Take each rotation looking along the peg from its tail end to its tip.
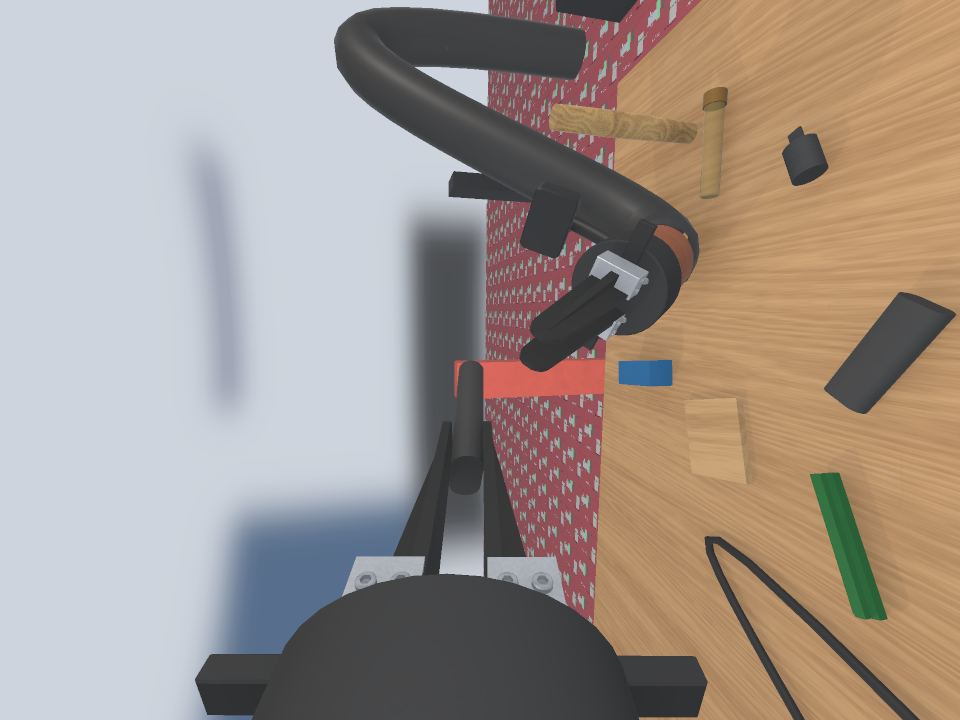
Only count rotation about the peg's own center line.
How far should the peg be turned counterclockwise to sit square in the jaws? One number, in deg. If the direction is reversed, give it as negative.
6
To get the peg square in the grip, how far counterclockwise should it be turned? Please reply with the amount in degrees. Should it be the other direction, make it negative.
6
